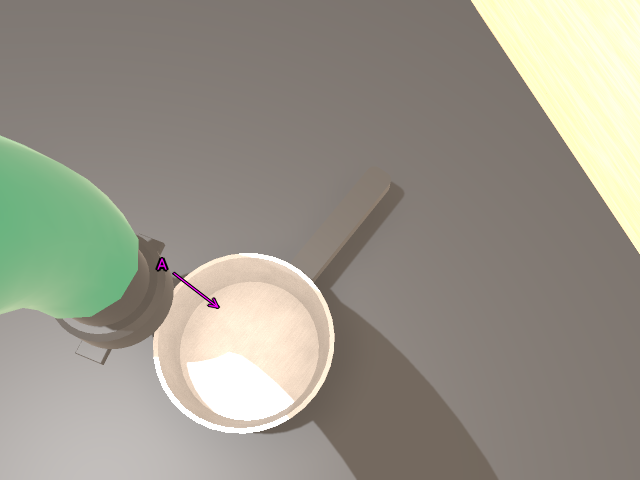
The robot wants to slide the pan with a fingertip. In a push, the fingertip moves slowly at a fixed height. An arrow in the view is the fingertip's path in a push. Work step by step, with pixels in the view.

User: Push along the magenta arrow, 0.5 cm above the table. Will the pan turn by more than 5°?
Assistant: Center of mass: (255, 336)
Path: (173, 273) to (217, 307)
Looking along the push, its line passes 0.2 cm left of the center of mass.
That leaves almost no lever to turn it.
Answer: No
